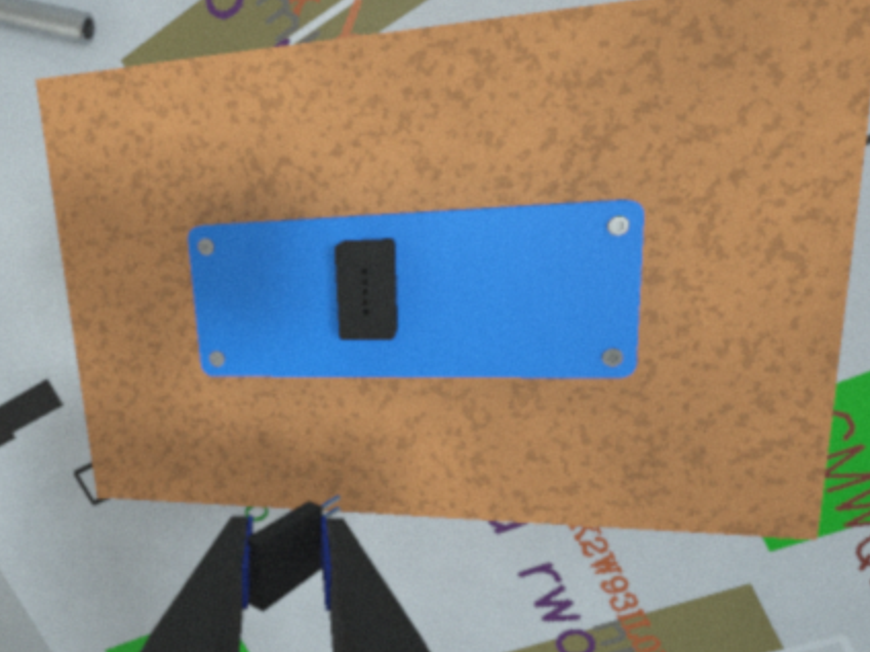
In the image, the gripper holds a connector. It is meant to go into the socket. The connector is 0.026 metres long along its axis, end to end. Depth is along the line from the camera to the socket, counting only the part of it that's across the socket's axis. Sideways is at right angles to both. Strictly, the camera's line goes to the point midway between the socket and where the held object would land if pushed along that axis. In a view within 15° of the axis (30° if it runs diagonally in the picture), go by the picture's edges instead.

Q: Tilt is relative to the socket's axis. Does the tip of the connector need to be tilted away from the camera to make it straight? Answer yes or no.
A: yes
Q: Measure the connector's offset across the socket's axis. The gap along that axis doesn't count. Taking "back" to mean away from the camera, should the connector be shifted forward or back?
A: forward
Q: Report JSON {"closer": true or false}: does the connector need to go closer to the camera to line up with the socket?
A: {"closer": true}
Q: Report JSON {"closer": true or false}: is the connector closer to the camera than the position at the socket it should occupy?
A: {"closer": false}
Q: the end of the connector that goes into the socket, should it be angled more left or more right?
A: left
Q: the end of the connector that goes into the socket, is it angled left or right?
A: right
